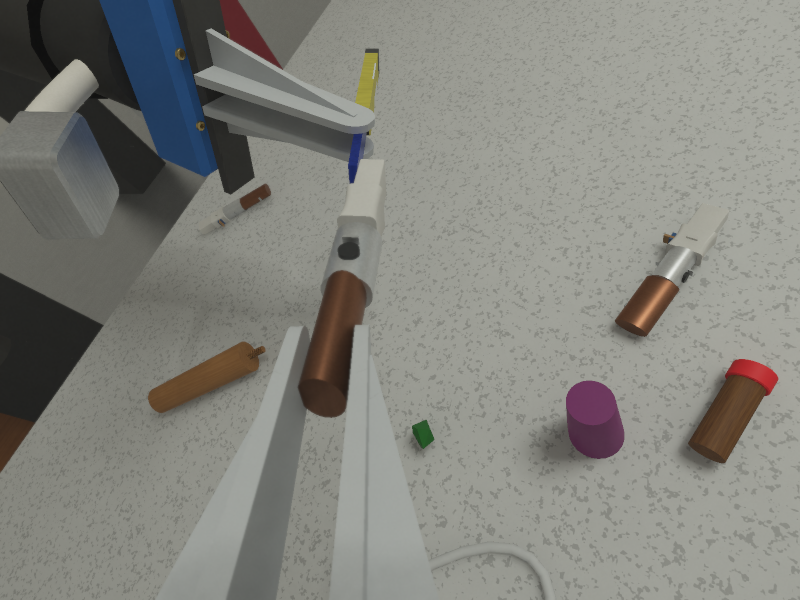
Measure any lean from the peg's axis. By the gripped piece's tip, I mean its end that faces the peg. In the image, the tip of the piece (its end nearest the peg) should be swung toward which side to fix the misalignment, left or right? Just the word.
left
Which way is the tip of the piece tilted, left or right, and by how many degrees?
Right, 4 degrees
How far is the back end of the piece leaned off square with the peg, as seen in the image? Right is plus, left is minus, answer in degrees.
-4°
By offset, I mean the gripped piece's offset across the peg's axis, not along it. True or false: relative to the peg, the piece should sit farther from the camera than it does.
True
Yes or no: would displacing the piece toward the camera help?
No
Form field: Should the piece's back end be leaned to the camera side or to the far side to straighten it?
The back end should be leaned 2° to the camera side.
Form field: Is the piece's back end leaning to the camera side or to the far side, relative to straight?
The back end leans 2° to the far side.
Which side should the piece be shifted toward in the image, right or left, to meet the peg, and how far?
Left, 7.7 mm
